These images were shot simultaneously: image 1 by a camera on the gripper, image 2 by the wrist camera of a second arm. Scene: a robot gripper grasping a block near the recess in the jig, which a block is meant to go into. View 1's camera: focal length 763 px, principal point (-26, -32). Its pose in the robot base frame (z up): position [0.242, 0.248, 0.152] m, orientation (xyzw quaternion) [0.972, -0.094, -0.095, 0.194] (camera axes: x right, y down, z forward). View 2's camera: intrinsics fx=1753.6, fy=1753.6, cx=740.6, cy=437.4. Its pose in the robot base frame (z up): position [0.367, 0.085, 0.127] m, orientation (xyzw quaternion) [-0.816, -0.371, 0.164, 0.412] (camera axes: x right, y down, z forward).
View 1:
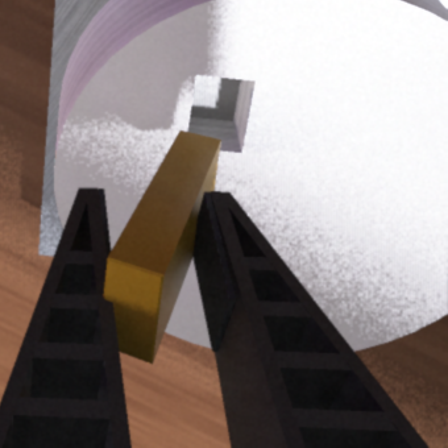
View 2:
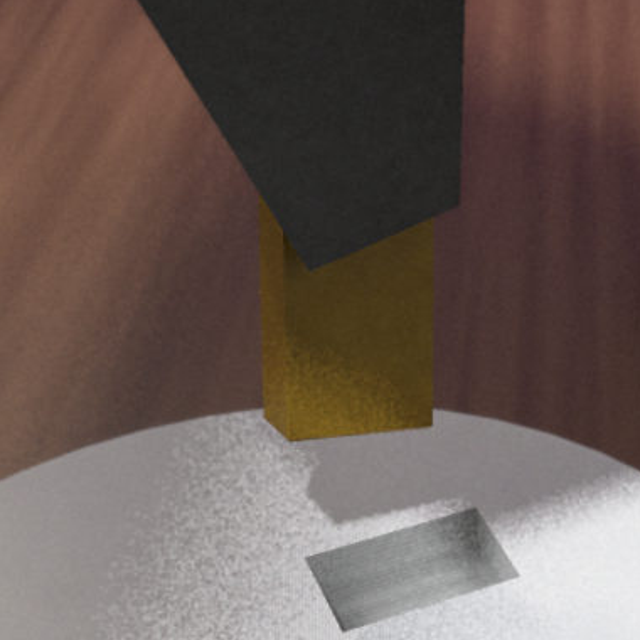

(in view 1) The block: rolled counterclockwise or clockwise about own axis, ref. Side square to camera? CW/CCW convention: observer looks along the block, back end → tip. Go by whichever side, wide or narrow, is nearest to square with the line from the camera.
Counterclockwise

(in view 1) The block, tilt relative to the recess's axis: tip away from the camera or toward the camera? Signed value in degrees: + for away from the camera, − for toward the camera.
16

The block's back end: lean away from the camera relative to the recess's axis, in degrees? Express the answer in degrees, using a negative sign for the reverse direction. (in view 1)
-16

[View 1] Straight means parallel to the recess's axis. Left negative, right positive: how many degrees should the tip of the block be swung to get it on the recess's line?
-14°

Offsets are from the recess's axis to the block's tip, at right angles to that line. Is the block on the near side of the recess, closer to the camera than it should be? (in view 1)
No

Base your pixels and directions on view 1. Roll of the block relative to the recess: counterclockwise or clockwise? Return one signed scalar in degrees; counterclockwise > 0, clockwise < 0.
1

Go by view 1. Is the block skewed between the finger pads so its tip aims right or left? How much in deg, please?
Right, 24 degrees
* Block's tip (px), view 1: (196, 167)
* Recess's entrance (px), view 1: (219, 114)
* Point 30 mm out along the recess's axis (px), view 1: (244, 212)
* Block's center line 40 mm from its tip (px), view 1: (146, 275)
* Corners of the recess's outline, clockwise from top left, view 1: (196, 75), (256, 80), (242, 153), (184, 147)
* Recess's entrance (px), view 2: (412, 567)
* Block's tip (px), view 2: (348, 425)
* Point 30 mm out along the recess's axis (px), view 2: (386, 313)
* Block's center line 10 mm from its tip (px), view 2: (347, 322)
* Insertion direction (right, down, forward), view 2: [-0.04, 0.79, 0.61]
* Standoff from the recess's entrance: 14.5 mm
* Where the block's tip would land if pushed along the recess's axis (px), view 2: (362, 540)
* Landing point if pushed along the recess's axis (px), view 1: (188, 124)

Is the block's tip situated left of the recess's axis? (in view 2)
Yes

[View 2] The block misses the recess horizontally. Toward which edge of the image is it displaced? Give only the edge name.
left
